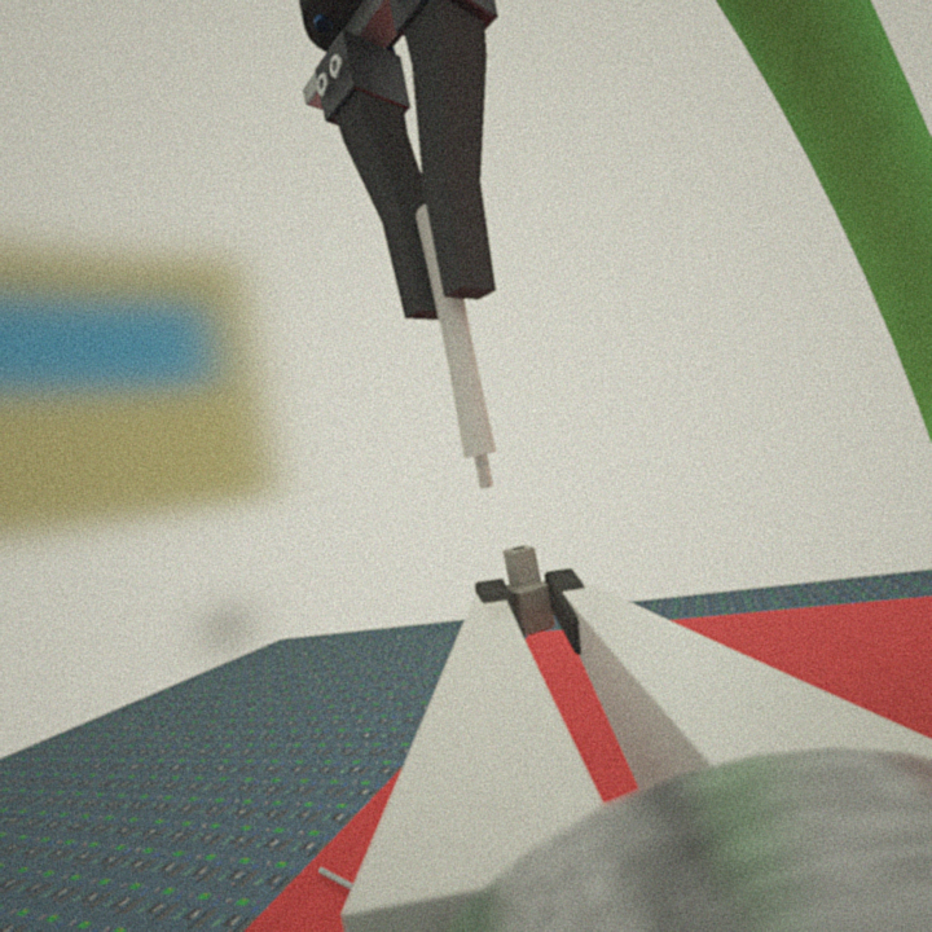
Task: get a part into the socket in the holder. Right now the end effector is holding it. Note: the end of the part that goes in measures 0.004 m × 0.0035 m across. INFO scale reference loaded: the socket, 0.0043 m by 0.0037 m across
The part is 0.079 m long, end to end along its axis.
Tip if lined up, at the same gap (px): [505, 483]
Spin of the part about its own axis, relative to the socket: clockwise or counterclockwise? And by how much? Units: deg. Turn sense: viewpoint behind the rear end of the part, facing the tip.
Hard to tell from this view: probably between 20° clockwise and 22° counterclockwise. I'd look again from closer, or from another side.
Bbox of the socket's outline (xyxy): [511, 546, 525, 550]
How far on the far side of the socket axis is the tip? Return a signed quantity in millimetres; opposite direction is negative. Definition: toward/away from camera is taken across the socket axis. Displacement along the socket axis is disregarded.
-6
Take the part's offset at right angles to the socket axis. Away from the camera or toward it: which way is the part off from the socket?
toward
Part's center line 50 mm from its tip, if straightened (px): [452, 313]
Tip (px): [486, 487]
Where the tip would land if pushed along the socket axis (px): [499, 555]
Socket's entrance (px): [518, 548]
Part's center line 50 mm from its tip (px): [452, 313]
